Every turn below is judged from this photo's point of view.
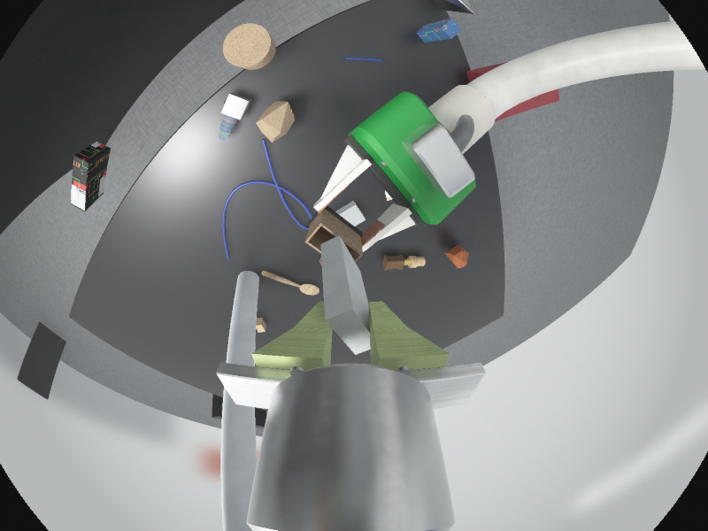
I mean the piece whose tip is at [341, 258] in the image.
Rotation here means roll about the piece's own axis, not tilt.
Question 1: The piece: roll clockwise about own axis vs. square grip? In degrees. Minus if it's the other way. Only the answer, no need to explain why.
-25
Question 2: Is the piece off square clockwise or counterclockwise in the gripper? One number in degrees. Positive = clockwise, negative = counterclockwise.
-25
